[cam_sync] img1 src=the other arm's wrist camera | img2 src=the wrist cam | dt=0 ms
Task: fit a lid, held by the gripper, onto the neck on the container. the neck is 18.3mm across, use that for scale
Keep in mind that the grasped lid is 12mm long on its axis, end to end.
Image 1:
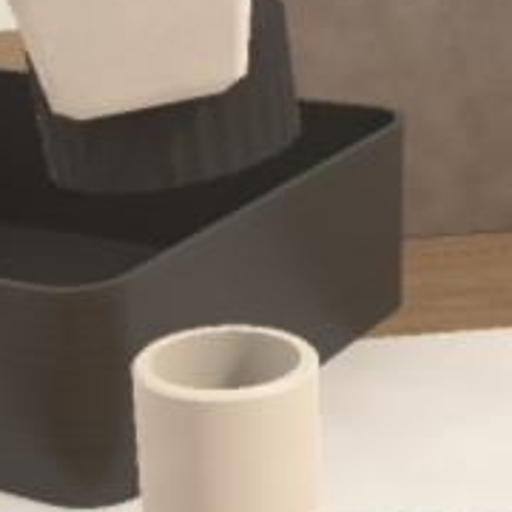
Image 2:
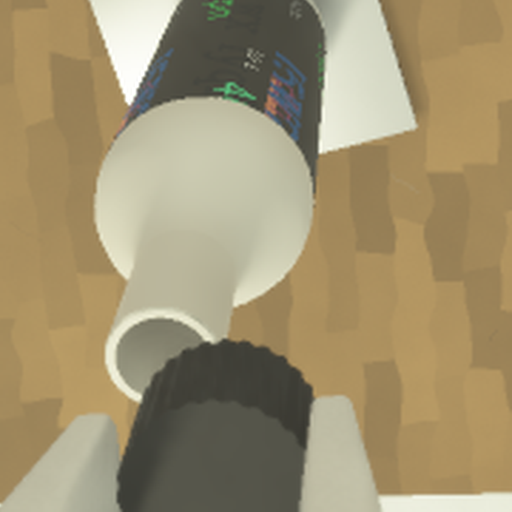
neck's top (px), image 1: [224, 359]
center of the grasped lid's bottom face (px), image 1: [173, 149]
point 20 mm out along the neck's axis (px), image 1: [217, 160]
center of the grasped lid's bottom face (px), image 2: [230, 426]
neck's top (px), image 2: [162, 359]
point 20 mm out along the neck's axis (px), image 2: [134, 467]
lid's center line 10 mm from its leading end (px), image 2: [219, 481]
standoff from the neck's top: 17.5 mm
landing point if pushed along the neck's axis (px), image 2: [244, 335]
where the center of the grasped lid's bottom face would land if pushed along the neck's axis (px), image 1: [181, 313]

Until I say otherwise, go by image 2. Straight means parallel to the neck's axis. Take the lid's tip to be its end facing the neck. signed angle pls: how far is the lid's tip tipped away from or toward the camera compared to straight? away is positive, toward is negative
+6°

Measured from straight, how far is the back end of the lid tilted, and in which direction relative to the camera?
6°, toward the camera

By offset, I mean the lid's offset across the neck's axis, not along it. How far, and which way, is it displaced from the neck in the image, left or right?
11.6 mm right

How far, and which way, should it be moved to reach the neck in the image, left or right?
11.6 mm left

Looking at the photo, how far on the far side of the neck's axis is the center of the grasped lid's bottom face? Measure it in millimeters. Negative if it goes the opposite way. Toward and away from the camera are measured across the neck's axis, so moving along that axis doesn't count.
-7.1

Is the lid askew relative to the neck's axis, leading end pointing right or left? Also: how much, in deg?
right, 1°

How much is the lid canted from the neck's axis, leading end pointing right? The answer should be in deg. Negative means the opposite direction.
1

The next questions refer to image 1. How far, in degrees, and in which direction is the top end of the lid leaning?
7° to the left
